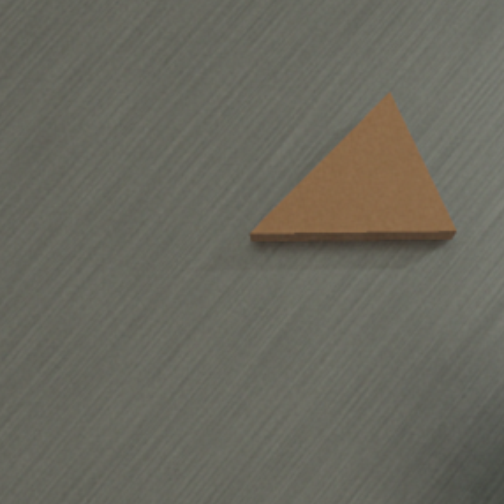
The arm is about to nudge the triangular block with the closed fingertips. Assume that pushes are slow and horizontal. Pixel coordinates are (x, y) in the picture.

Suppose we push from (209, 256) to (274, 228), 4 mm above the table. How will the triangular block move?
It slides along with almost no turn.
